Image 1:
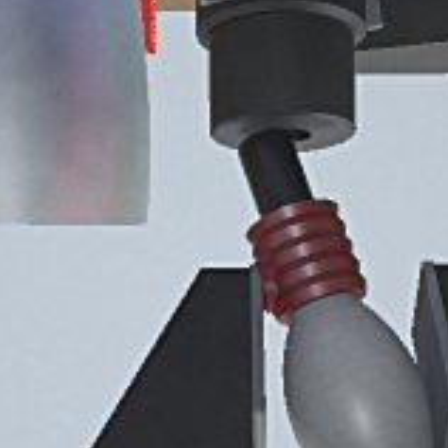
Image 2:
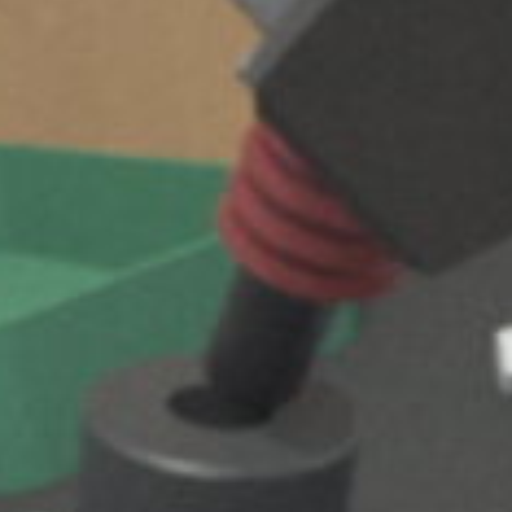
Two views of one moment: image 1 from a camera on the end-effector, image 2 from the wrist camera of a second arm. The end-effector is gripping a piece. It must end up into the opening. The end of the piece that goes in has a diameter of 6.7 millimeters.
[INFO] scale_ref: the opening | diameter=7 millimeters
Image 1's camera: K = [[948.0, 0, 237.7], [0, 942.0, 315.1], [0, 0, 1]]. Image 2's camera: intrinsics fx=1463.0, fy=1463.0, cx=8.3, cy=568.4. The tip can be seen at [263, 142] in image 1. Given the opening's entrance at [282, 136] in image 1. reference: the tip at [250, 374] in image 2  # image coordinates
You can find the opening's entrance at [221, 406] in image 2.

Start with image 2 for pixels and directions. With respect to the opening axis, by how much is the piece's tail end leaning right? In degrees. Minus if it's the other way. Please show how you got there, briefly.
Tip at [250, 374]
10 mm back along its center line: [304, 249]
If it were straight, that would be at [268, 221]
The difference has a component of 37.9 px right
At about 17.04 px/mm, that's 37.9 / 17.04 = 2.2 mm
Its tail end leans asin(2.2 / 10) = 13° that way, so its tip points left
=> +13

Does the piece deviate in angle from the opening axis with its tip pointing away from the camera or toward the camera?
Away
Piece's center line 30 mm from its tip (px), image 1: [347, 376]
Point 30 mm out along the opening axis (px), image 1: [287, 383]
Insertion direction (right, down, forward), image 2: [-0.02, 0.85, 0.52]
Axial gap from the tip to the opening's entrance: 1.3 mm
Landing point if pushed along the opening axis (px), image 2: [248, 392]
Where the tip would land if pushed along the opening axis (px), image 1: [263, 132]
